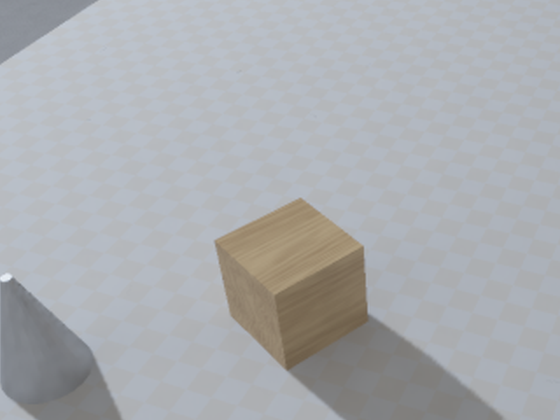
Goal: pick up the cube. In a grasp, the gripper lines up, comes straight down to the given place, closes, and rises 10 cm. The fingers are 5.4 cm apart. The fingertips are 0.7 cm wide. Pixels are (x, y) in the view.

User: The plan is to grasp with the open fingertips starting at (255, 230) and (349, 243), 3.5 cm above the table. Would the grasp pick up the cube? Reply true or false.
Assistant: false
